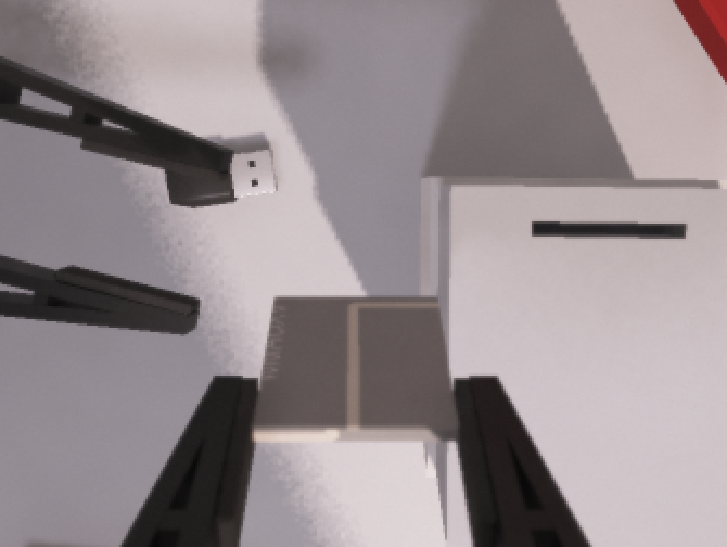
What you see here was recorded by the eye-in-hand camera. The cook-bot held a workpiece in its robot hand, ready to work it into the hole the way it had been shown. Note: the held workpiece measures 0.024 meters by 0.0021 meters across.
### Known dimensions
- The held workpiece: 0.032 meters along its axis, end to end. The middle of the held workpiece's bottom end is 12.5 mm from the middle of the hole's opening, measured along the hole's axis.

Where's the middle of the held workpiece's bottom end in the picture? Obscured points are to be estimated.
(355,302)
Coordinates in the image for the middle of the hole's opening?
(608,230)
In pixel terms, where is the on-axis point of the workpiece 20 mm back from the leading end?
(355,377)
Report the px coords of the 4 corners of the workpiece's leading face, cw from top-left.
(274,295), (437,295), (436,308), (274,308)
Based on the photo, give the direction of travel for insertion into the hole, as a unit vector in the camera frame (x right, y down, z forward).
[0.04, 0.00, 1.00]
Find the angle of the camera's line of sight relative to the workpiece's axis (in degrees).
29
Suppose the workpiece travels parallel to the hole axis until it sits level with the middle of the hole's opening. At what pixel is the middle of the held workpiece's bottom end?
(359,292)
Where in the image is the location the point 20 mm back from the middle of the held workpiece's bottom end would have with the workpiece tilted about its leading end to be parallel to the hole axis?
(349,321)
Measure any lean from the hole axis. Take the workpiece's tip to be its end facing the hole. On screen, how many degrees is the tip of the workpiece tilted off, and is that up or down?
22°, up
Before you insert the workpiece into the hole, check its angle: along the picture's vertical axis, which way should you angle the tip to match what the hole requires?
Down
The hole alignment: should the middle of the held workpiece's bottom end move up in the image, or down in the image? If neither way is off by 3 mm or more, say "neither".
Up
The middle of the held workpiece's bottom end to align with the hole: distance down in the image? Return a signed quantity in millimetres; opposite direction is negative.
-10.1
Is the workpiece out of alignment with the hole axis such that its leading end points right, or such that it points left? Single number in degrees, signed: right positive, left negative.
-2
